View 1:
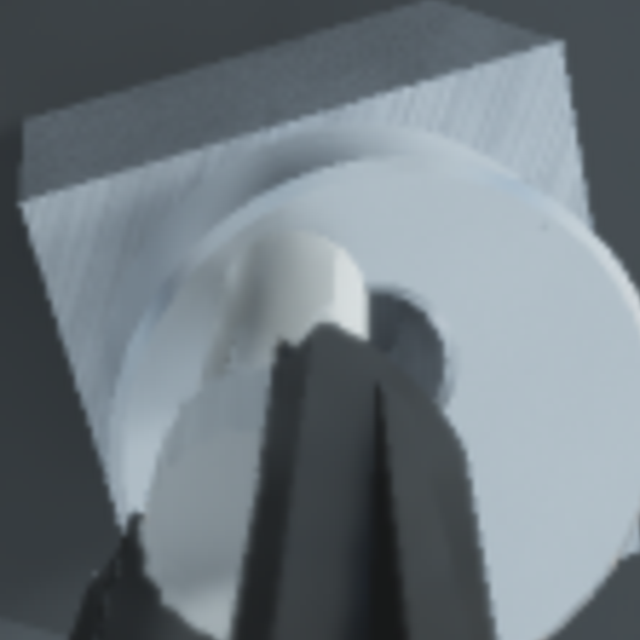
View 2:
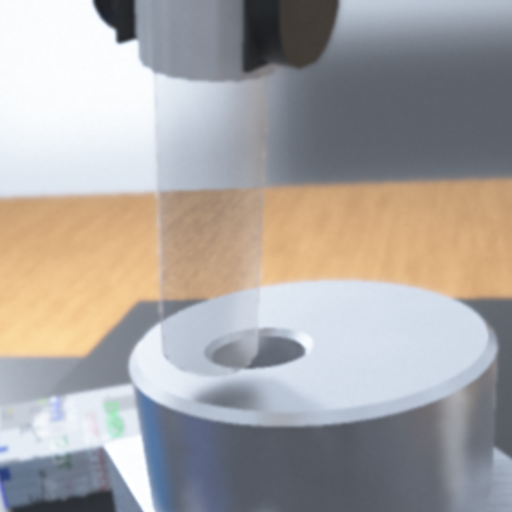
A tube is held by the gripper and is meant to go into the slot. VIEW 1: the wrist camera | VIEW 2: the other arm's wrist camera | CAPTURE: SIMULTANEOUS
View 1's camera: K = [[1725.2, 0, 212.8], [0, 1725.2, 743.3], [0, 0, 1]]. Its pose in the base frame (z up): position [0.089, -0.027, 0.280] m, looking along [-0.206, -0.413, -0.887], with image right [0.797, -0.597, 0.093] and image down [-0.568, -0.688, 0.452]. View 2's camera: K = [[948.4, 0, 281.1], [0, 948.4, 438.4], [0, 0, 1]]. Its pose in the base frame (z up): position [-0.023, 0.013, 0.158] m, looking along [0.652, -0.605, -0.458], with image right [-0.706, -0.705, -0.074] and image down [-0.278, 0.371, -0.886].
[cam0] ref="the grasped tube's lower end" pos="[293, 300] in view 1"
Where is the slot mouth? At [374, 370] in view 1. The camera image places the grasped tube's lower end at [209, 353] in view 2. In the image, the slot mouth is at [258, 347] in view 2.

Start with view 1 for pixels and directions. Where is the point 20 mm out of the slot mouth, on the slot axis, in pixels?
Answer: [410, 423]
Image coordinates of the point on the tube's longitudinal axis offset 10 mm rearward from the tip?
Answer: [289, 332]
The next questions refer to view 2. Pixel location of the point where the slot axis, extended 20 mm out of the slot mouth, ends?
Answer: [247, 229]
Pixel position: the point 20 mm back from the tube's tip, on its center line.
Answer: [210, 233]
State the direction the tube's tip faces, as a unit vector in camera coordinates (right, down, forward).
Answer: [-0.05, 0.80, 0.59]
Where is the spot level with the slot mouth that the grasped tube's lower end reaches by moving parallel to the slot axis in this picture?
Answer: [212, 375]
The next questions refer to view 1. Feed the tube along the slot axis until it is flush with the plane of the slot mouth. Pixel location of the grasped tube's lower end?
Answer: [288, 292]
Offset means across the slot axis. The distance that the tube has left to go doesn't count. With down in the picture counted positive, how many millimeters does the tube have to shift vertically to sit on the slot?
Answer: 8.5 mm
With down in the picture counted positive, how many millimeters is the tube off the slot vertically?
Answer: -8.5 mm
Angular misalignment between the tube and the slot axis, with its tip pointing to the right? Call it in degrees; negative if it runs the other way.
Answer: 9.9
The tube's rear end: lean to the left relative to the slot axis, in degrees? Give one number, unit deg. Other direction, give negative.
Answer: 9.9
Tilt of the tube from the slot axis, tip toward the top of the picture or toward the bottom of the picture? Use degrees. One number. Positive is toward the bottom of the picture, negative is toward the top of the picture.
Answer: -5.6
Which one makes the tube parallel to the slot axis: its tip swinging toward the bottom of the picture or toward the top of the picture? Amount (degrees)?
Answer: 5.6° down
